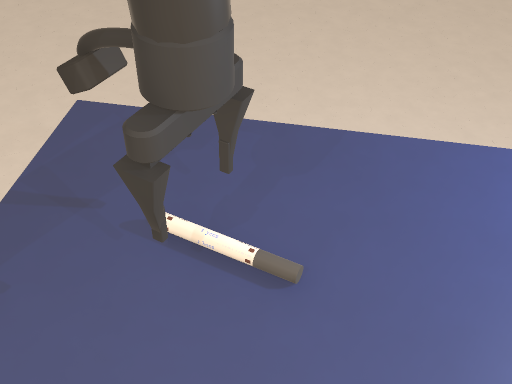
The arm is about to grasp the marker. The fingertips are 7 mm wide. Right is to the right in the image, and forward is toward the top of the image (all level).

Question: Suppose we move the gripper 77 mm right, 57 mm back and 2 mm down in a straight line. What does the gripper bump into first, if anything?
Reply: Nothing
